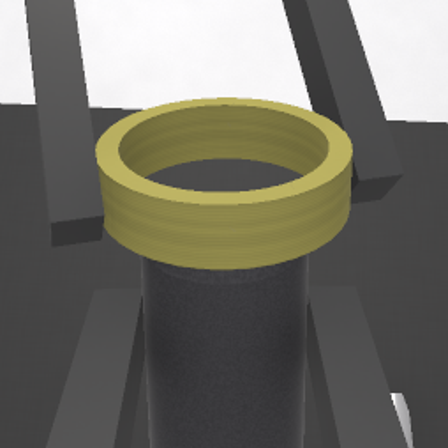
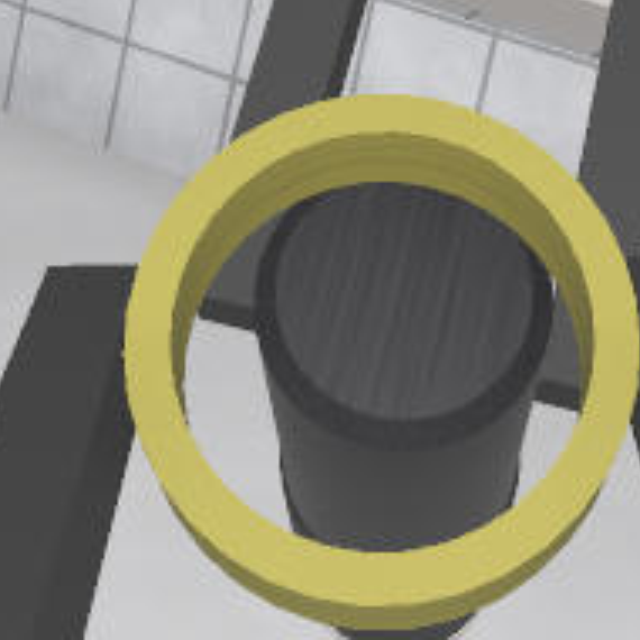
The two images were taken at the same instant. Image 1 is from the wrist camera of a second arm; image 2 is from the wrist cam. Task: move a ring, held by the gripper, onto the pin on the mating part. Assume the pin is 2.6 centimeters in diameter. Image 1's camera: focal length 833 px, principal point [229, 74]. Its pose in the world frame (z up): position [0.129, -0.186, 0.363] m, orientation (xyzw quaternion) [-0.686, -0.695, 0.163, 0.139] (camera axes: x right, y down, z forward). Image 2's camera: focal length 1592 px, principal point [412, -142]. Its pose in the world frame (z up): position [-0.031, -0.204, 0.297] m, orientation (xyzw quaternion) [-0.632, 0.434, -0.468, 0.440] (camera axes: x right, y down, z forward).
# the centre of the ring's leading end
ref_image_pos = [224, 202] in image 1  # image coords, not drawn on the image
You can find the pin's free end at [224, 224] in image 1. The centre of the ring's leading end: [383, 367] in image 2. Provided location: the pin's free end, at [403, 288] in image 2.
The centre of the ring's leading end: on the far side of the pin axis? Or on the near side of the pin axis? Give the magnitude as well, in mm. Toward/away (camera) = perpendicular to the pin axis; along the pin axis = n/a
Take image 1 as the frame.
Far side, 7.0 mm
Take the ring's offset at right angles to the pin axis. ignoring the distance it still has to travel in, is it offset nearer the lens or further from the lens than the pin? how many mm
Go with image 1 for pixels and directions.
further from the lens, 7.0 mm
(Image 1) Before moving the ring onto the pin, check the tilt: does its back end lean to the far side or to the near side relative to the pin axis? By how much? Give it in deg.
0 deg
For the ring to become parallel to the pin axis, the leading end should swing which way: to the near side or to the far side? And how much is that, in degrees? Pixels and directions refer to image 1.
0 deg
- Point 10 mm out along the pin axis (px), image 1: [223, 165]
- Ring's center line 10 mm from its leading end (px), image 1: [223, 145]
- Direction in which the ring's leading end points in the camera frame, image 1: [0.01, 0.94, 0.33]
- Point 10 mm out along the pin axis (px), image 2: [404, 244]
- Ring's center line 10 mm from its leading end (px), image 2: [382, 327]
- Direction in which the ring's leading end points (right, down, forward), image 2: [-0.01, 0.57, 0.82]
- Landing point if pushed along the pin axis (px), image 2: [383, 367]
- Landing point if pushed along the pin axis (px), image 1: [224, 203]
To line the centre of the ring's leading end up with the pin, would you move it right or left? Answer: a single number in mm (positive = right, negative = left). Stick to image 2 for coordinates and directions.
1.7
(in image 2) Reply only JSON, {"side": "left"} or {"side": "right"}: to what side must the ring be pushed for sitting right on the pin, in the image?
{"side": "right"}
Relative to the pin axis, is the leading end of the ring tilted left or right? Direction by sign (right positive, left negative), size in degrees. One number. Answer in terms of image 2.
0
